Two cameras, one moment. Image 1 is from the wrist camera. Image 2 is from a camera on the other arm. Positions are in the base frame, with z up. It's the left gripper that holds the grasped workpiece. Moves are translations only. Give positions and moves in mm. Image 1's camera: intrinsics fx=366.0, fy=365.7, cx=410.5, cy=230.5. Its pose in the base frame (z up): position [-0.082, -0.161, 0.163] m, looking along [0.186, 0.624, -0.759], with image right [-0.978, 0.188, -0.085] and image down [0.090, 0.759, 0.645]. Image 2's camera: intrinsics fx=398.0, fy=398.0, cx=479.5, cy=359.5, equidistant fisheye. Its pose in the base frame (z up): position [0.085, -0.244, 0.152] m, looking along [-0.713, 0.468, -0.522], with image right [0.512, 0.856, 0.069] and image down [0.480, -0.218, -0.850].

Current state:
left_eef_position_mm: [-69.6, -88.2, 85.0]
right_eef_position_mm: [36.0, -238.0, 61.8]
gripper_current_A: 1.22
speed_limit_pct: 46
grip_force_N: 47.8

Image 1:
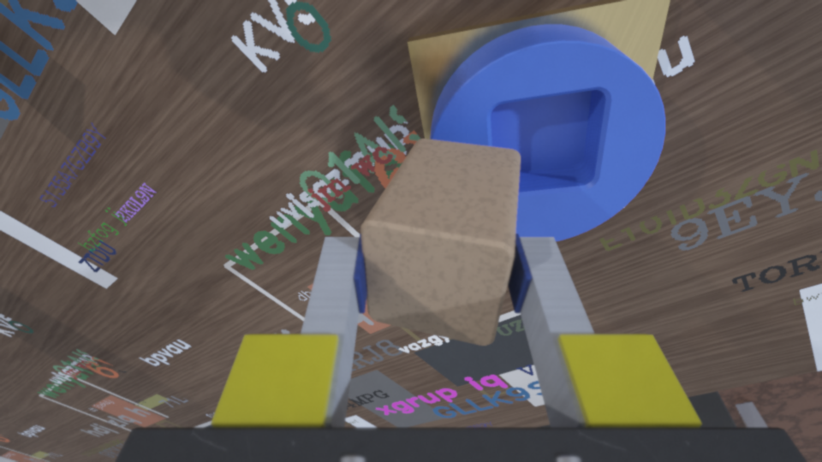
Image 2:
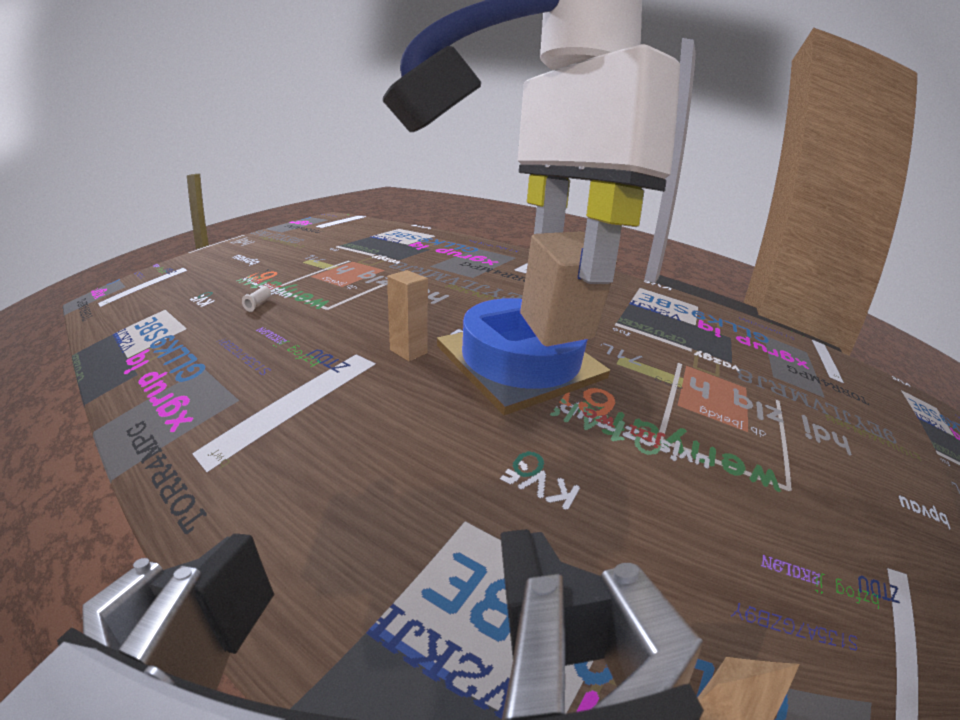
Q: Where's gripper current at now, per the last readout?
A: 1.22 A
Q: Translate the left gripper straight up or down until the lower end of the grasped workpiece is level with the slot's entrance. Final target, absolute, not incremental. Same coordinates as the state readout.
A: [-69.6, -88.2, 71.8]
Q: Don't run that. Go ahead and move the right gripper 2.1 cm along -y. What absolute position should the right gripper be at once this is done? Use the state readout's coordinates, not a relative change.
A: [36.0, -259.0, 61.8]
